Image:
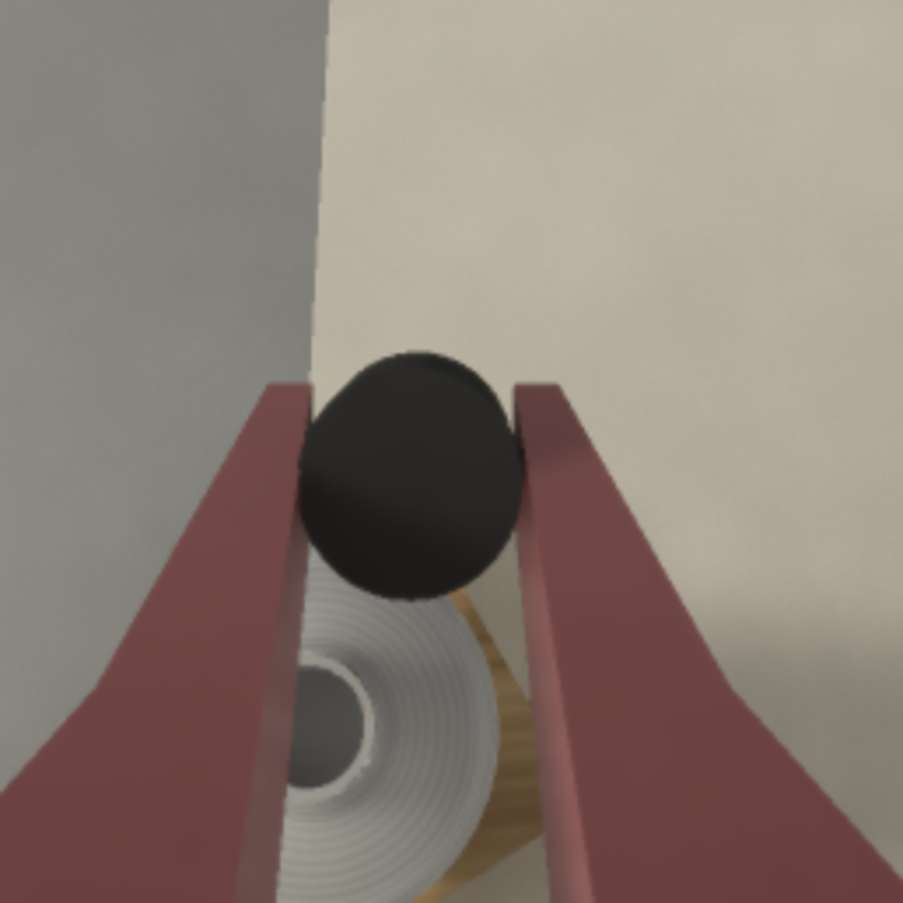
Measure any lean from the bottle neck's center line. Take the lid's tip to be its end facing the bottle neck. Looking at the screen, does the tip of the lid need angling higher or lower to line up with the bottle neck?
Lower

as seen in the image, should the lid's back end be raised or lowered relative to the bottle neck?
it should be raised.

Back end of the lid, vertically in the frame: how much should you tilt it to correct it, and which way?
13.7°, up

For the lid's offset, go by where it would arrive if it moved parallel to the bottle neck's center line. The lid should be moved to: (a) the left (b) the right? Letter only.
a

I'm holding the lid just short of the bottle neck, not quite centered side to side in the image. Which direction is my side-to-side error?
Rightward.

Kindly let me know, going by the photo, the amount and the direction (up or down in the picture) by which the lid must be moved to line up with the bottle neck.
Down, 25.8 mm

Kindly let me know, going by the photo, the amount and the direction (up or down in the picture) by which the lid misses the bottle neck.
Up, 25.8 mm

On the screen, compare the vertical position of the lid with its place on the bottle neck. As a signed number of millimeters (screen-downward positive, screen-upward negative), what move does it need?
+25.8 mm
